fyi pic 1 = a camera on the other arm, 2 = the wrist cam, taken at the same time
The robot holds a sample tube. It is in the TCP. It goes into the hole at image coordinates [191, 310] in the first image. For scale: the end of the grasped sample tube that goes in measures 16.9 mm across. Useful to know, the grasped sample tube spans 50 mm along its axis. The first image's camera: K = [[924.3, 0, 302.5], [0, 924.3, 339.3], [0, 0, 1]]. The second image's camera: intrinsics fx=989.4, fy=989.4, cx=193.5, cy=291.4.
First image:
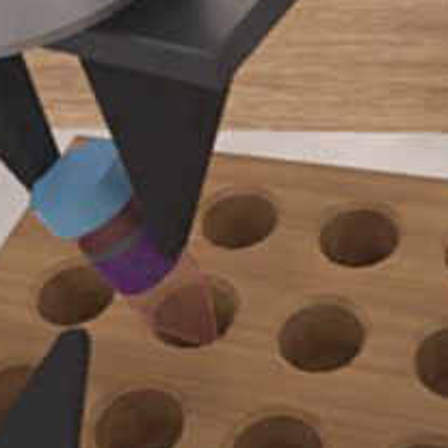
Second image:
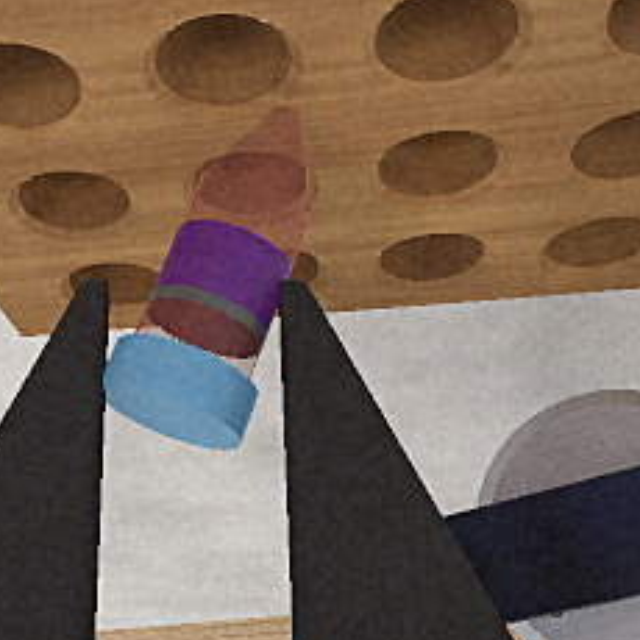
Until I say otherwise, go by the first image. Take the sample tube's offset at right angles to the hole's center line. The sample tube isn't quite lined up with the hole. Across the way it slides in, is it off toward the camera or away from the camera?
toward

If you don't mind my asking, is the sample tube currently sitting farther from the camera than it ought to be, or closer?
closer

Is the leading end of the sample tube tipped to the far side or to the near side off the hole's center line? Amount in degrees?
Near side, 12.3 deg

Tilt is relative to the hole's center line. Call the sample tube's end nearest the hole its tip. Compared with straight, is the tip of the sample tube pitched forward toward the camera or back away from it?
The tip is pitched forward toward the camera.

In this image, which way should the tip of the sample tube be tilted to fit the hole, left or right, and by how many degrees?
Left, 17.1 degrees
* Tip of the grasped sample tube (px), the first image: [209, 338]
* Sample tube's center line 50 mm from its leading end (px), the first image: [72, 174]
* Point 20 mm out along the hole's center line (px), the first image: [171, 252]
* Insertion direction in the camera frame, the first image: [0.13, 0.61, 0.78]
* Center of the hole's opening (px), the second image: [223, 71]
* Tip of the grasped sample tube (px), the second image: [288, 115]
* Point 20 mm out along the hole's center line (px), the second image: [225, 186]
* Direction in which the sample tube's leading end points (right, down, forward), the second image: [0.35, -0.86, 0.37]
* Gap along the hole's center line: 2.5 mm
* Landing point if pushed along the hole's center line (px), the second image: [287, 101]
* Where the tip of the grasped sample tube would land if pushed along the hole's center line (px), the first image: [211, 345]
